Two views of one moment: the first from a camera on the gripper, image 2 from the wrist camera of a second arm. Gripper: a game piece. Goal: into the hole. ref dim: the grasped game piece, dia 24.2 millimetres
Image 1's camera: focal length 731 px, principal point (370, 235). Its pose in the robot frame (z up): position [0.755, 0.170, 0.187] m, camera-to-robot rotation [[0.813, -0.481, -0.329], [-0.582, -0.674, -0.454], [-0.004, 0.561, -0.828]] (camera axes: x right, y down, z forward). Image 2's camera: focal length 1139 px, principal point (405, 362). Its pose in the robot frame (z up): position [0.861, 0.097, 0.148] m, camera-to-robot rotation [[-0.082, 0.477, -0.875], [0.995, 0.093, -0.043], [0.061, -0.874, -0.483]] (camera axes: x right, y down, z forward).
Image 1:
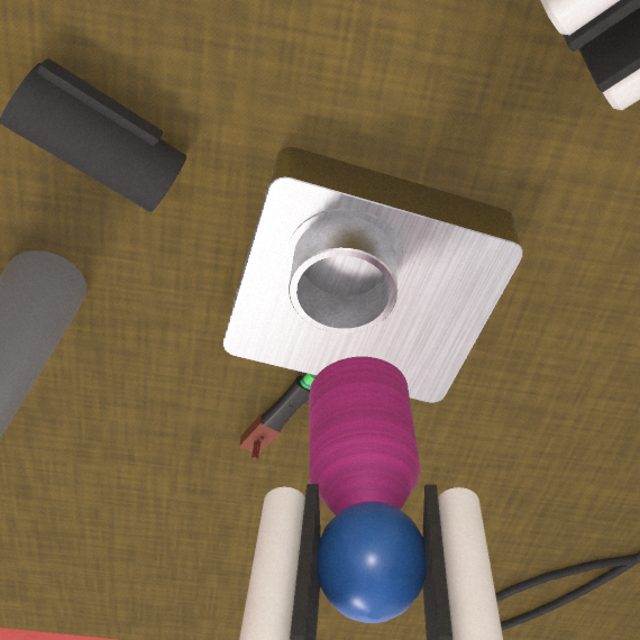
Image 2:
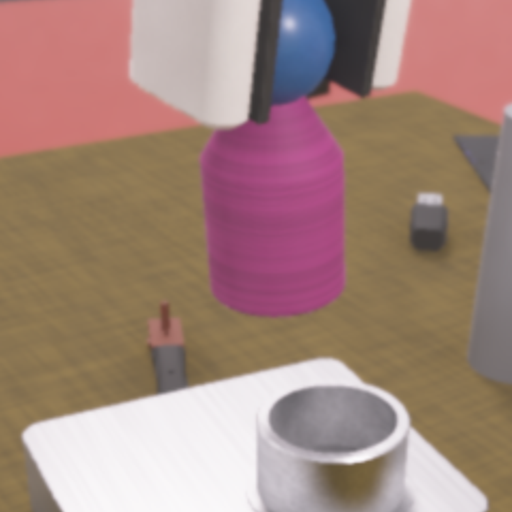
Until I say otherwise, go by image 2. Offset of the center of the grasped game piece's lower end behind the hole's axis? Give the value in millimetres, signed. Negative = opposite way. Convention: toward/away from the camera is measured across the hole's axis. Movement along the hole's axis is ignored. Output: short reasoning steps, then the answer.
Image 2: leading end at (278, 285), hole at (333, 417)
Image 1: leading end at (358, 391), hole at (343, 293)
Let g be the gap along the axis, d the offset away from image 2's camera, and s the offset to the right in image 2
s ≈ -10.7 mm
In image 2 it looks 23.5 mm out along the axis: 0.85 g + 0.53 d + 0.02 s = 23.5
In image 1 it looks 5.2 mm across the axis (right is positive): -0.67 d - 0.74 s = 5.2
Solving: g = 25.4 mm, d = 4.1 mm
Answer: 4.1
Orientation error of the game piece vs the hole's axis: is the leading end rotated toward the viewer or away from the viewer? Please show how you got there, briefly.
Leading end at (278, 285)
30 mm back along its center line: (270, 126)
If it were straight, that would be at (279, 123)
The difference has a component of 3.0 px toward the viewer
At about 1.83 px/mm, that's 3.0 / 1.83 = 1.6 mm
Its tail end leans asin(1.6 / 30) = 3° that way, so its leading end points away from the viewer
Answer: Away
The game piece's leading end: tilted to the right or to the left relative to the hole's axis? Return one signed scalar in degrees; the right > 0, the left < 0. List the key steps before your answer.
Leading end at (278, 285)
30 mm back along its center line: (270, 126)
If it were straight, that would be at (279, 123)
The difference has a component of 8.4 px to the left
At about 6.02 px/mm, that's 8.4 / 6.02 = 1.4 mm
Its tail end leans asin(1.4 / 30) = 3° that way, so its leading end points to the right
Answer: 3
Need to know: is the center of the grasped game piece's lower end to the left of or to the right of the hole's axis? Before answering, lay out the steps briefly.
Leading end at (278, 285), hole at (333, 417)
Gap along the axis ≈ 25.3 mm
Pushed straight in, it lands at (277, 405)
Its miss has a component of 56.2 px to the left
Scale that way ≈ 5.28 px/mm
Offset = 56.2 / 5.28 = 10.6 mm
Answer: Left
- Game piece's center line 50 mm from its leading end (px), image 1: (373, 585)
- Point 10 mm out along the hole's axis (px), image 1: (341, 318)
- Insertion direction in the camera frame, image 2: [-0.06, 0.87, 0.48]
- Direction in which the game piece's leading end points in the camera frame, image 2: [-0.02, 0.85, 0.53]
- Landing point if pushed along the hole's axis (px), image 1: (360, 323)
